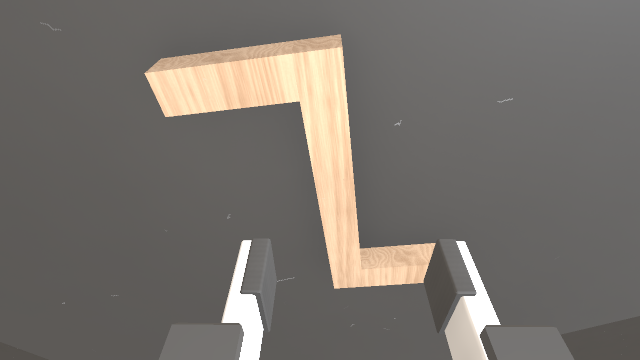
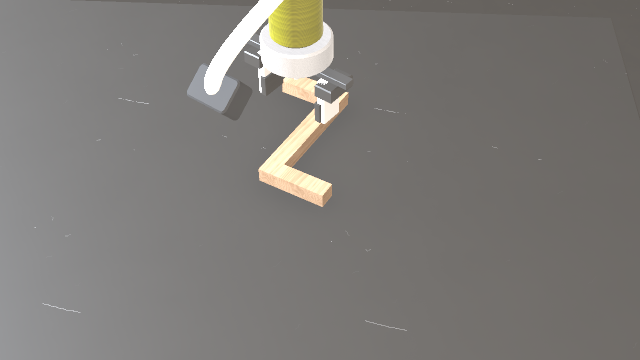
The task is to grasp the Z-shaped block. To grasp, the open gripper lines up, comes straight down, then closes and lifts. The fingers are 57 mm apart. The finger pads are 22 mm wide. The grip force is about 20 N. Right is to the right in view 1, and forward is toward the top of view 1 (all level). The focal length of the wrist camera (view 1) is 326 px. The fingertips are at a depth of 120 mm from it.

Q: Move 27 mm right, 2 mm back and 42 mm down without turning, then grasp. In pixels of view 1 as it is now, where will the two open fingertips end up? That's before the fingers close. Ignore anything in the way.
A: [343, 191] and [464, 191]

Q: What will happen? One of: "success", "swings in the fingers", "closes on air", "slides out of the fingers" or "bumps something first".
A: bumps something first

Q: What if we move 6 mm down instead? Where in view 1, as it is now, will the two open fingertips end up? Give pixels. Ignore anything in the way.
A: [275, 247] and [425, 248]

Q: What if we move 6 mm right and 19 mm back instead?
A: [293, 290] and [434, 291]

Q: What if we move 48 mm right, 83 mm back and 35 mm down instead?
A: [370, 297] and [464, 298]

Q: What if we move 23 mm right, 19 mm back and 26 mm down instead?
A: [333, 240] and [456, 241]

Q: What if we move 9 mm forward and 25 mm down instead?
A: [279, 196] and [418, 197]

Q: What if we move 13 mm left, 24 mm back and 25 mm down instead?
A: [256, 249] and [377, 250]

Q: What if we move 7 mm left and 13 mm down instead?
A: [260, 232] and [403, 233]

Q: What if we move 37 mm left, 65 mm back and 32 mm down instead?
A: [226, 284] and [325, 285]
